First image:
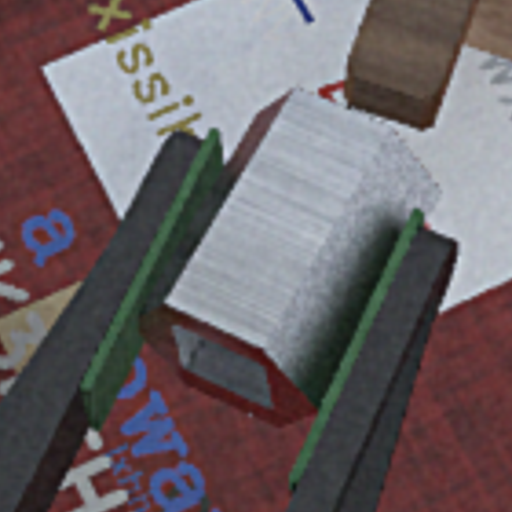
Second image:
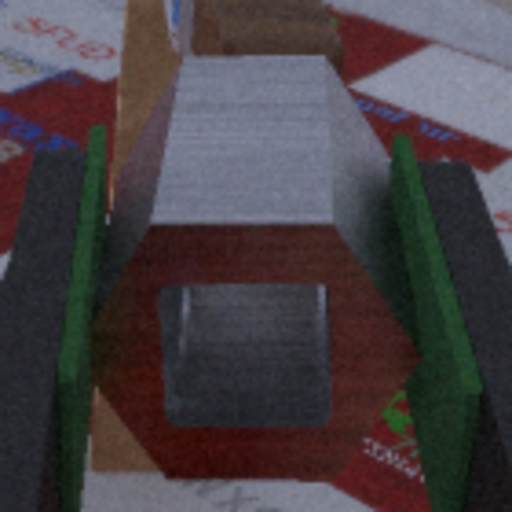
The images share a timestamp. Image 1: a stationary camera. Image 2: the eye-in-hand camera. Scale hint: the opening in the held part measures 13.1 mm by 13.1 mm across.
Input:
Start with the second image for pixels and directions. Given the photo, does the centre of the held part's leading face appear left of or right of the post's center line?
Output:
left
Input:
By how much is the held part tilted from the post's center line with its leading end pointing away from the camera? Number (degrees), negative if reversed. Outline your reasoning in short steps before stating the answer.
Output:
Leading end at (256, 165)
30 mm back along its center line: (247, 327)
If it were straight, that would be at (303, 337)
The difference has a component of 22.8 px toward the camera
At about 10.3 px/mm, that's 22.8 / 10.3 = 2.2 mm
Its rear end leans asin(2.2 / 30) = 4° that way, so its leading end points away from the camera
Answer: 4
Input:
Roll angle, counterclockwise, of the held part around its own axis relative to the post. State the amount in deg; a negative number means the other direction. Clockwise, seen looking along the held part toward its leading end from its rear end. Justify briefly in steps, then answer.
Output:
Across its leading end, its midline runs from (129, 167) to (385, 164)
Matched to the post, that would run from (129, 151) to (384, 180)
So it's rolled about 8° counterclockwise
Answer: 8
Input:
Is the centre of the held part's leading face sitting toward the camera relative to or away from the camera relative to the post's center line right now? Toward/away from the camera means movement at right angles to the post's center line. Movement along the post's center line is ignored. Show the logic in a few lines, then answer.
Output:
The second image: leading end at (256, 165), post at (280, 104)
The first image: leading end at (349, 150), post at (386, 103)
Let g be the gap along the axis, d the offset away from the second image's camera, and s the offset to the right in the second image
s ≈ -4.1 mm
In the second image it looks 5.0 mm out along the axis: 0.45 g + 0.89 d + 0.03 s = 5.0
In the first image it looks 7.4 mm out along the axis: 0.9 g + 0.39 d - 0.2 s = 7.4
Solving: g = 6.2 mm, d = 2.6 mm
Answer: away
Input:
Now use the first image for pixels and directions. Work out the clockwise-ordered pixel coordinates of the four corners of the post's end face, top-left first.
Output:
(350, 72), (428, 98), (422, 133), (346, 108)
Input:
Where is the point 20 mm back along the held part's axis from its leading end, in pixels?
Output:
(277, 274)
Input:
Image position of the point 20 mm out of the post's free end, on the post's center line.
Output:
(337, 237)
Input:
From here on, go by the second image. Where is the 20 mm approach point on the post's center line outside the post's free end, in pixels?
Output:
(311, 199)
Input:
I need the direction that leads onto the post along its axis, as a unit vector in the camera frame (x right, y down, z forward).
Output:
[-0.07, -0.45, 0.89]
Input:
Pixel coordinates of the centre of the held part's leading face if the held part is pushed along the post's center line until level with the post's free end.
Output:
(249, 138)
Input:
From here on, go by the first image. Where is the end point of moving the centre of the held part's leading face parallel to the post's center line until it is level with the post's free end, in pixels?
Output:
(364, 110)
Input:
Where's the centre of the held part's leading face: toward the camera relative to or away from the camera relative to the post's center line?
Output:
away
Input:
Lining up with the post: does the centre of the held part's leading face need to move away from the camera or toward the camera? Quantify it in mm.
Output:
4.2 mm toward
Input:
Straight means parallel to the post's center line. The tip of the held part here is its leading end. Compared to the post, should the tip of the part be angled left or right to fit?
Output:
Left.
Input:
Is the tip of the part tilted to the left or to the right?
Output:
The tip is tilted to the right.
